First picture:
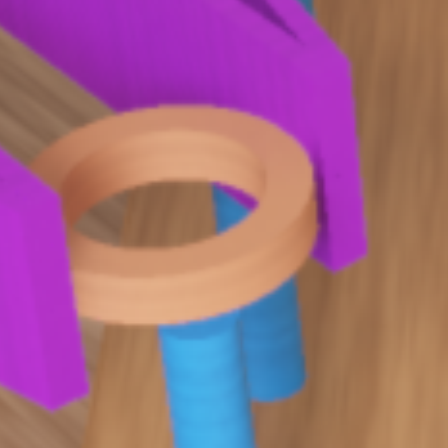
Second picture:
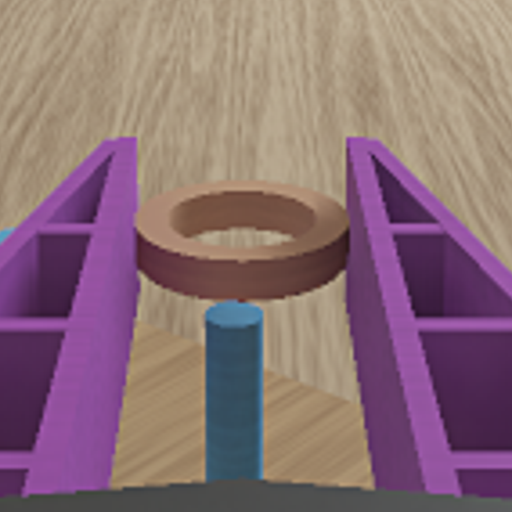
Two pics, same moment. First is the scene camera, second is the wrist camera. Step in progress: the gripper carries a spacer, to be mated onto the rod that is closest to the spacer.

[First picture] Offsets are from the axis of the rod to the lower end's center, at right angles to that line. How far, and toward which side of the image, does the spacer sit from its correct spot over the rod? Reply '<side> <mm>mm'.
left 1.4mm

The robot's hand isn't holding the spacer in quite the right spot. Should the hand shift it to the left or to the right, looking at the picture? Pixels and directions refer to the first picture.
It should shift it to the right.
